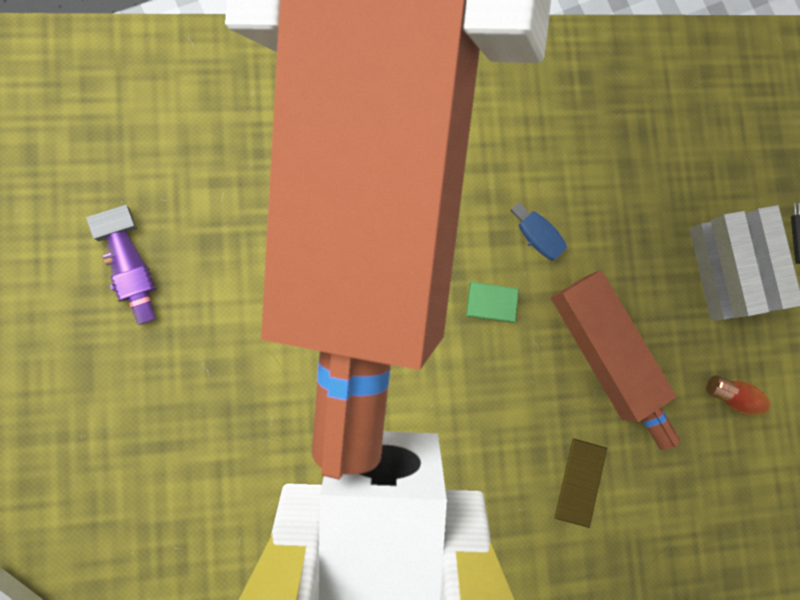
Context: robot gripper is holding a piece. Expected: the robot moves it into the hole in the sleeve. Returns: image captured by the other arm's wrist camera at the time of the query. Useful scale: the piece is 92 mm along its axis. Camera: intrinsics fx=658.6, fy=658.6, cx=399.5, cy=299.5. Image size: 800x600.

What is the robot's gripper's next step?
Swing the piece's back end 4° to the left, pivoting on its tip. Twist it 15° anticlockwise, as seen from its back end. Move the piece 6.4 mm to the right and 5.1 mm further from the camera. Then guide it straight in.
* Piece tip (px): (346, 457)
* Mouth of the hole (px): (384, 461)
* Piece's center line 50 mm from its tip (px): (375, 138)
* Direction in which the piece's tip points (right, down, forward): [-0.10, 0.96, 0.25]
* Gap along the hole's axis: 3.2 mm
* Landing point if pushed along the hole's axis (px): (345, 475)
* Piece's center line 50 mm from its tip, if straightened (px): (354, 137)
